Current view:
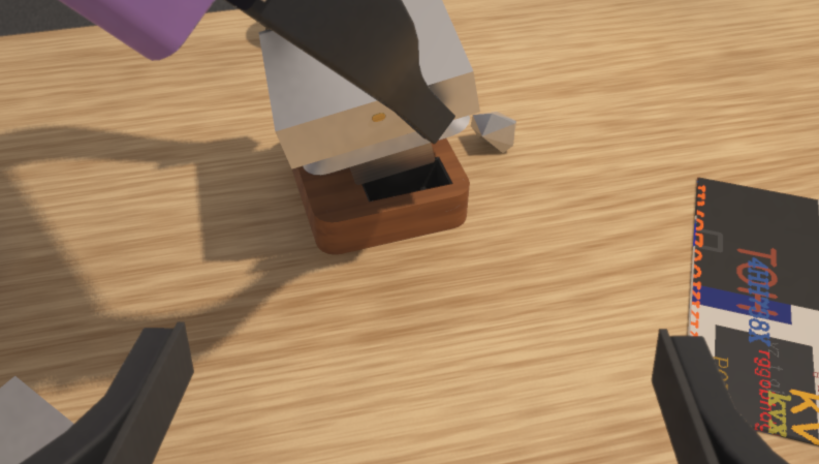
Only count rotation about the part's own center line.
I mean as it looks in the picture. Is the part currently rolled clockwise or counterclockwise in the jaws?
clockwise

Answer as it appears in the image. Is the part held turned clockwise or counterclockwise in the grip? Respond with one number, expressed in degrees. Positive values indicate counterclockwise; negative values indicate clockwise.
-28.8

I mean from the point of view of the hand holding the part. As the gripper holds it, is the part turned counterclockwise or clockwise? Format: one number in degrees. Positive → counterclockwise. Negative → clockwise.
-28.8

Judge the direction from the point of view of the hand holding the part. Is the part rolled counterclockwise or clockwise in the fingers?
clockwise
